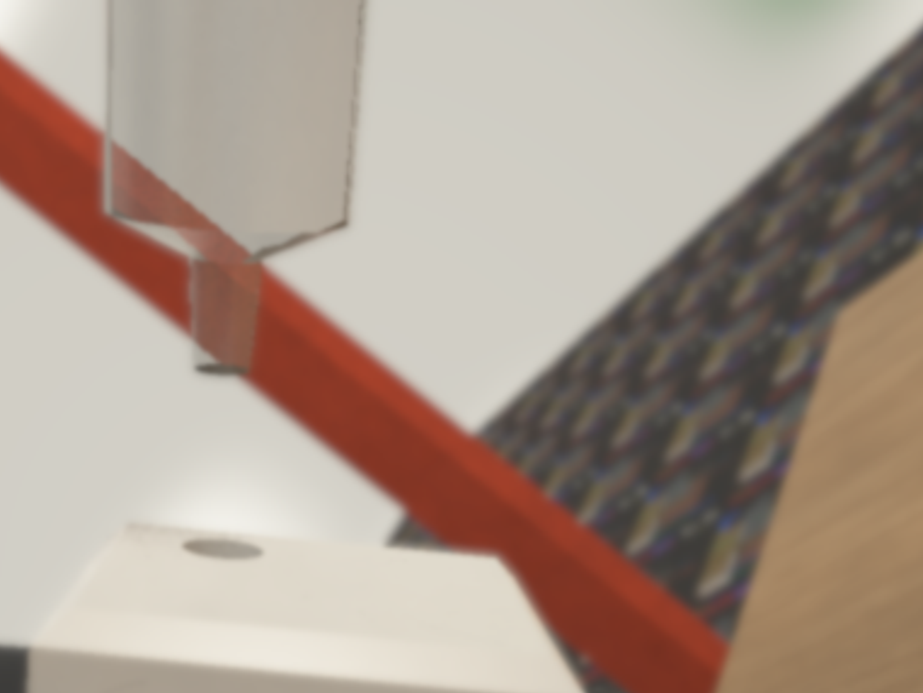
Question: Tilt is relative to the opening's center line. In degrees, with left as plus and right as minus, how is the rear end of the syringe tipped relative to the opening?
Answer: +2°

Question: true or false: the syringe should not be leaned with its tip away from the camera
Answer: true

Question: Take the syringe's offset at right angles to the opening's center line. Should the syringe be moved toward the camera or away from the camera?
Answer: toward the camera

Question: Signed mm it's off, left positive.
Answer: 1 mm

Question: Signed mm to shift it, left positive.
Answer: -1 mm

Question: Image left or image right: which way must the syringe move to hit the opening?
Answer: Image right
